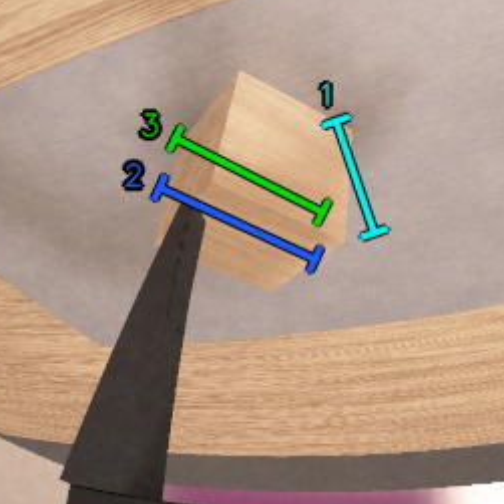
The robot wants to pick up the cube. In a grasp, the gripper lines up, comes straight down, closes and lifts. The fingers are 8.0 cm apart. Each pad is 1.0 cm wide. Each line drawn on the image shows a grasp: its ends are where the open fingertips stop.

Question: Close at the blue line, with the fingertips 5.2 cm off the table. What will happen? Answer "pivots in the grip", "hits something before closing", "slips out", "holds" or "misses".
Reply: holds
